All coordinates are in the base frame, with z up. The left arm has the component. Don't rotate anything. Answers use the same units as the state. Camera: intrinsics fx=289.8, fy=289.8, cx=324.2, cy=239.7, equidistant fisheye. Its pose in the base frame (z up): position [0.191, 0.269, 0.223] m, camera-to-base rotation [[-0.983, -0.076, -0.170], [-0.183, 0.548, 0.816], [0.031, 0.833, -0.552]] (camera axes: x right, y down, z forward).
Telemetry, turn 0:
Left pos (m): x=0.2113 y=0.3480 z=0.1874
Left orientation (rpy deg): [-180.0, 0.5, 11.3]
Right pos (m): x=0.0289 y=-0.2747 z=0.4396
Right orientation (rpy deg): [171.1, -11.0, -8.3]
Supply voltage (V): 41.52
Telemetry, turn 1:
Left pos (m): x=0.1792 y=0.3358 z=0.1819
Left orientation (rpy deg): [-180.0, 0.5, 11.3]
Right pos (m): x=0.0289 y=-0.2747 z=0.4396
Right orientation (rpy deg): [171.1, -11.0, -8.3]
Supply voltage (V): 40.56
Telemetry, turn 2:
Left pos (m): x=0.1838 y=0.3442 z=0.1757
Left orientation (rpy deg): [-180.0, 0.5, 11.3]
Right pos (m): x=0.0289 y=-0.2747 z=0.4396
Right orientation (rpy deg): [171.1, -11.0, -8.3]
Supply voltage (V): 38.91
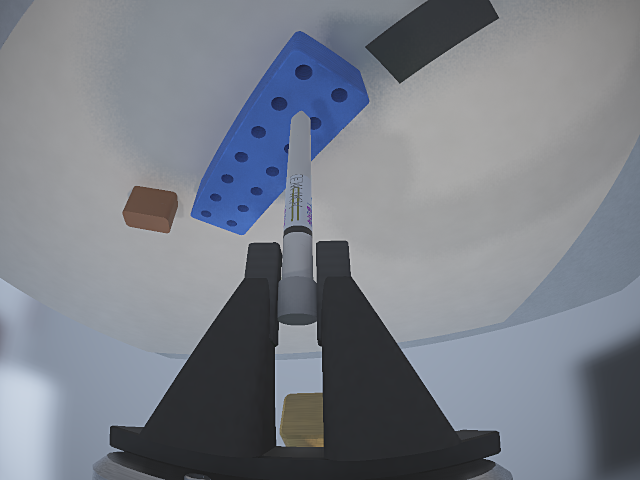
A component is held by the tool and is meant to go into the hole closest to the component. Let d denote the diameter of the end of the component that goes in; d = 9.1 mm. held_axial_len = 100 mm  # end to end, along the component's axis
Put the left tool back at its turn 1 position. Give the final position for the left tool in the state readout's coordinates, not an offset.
x=0.1792 y=0.3358 z=0.1819

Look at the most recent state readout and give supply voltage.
38.91 V
